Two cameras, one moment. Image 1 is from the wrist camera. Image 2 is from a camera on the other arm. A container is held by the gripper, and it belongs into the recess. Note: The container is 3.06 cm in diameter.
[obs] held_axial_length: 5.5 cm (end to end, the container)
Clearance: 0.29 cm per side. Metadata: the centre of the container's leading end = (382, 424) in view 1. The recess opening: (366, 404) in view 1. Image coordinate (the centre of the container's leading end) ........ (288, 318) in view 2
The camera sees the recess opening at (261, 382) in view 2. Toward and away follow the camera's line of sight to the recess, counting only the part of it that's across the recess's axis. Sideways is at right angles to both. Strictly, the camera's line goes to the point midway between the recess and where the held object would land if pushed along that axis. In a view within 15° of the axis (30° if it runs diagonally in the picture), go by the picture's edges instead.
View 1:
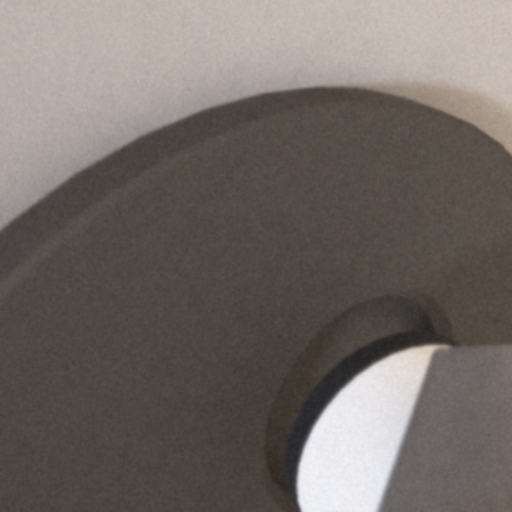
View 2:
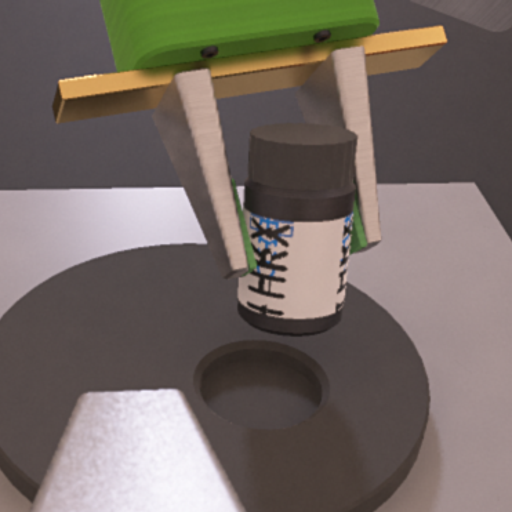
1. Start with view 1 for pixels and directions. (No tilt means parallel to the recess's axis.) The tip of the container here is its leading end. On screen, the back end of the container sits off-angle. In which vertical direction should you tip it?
Up
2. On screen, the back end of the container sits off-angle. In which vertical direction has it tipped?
Down
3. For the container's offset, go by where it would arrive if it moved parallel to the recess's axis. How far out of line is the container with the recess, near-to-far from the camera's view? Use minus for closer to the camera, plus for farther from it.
-14.3 mm
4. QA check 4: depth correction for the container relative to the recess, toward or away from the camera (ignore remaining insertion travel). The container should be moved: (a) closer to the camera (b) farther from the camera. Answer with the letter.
b
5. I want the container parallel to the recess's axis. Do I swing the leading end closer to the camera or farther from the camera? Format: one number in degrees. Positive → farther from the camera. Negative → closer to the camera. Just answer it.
-11
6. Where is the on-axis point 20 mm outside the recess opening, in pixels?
(455, 466)
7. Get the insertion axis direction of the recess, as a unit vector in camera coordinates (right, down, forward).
[-0.73, -0.32, 0.60]
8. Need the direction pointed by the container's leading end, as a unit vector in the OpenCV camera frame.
[-0.55, -0.32, 0.77]
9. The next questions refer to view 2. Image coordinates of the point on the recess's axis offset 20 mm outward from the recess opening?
(266, 328)
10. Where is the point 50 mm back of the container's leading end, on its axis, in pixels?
(302, 150)
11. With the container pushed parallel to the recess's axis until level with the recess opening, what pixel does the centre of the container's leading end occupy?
(284, 356)
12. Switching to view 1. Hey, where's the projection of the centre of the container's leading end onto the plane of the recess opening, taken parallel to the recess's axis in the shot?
(315, 377)
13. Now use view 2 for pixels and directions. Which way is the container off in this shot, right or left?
It's off to the right.
